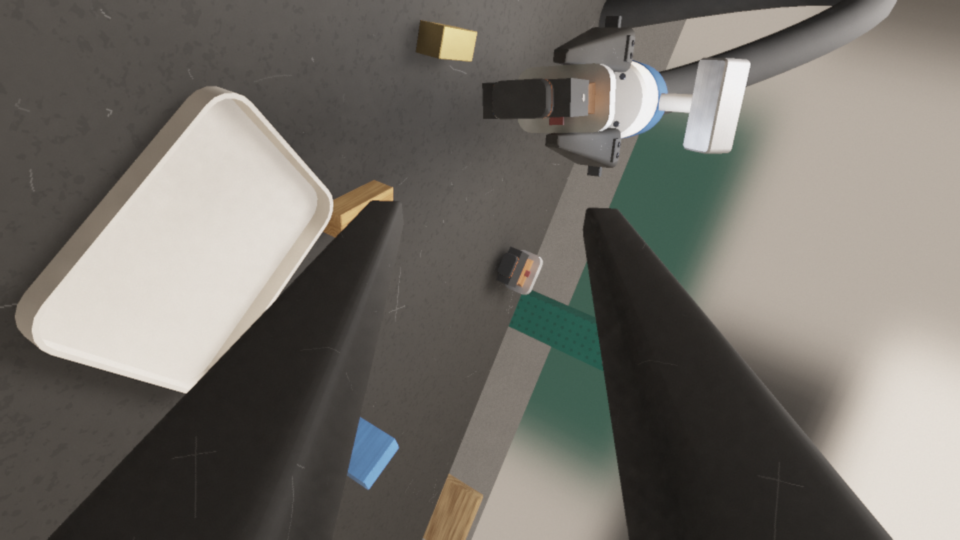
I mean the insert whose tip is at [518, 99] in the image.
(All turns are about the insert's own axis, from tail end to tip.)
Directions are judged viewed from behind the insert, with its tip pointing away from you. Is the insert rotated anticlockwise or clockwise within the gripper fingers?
clockwise
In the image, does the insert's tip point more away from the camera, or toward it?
toward
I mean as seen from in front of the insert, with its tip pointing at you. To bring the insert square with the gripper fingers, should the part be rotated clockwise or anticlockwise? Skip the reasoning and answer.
clockwise
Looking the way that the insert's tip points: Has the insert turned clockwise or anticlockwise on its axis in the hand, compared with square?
clockwise
